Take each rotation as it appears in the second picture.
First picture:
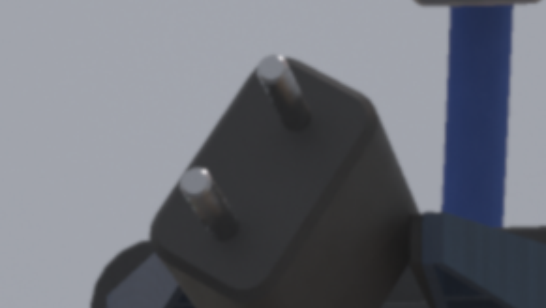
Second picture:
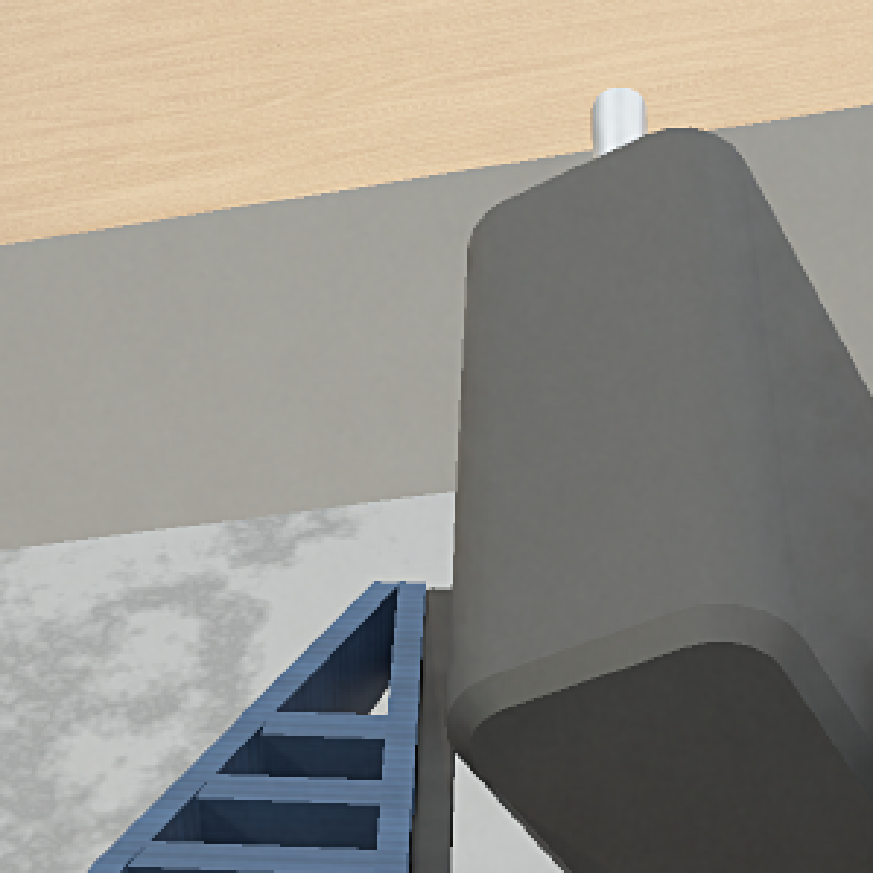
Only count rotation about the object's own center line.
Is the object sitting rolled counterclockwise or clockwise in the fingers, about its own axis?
counterclockwise
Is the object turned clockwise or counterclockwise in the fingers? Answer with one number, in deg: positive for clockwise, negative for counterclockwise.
-30.9
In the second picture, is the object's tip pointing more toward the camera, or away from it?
away
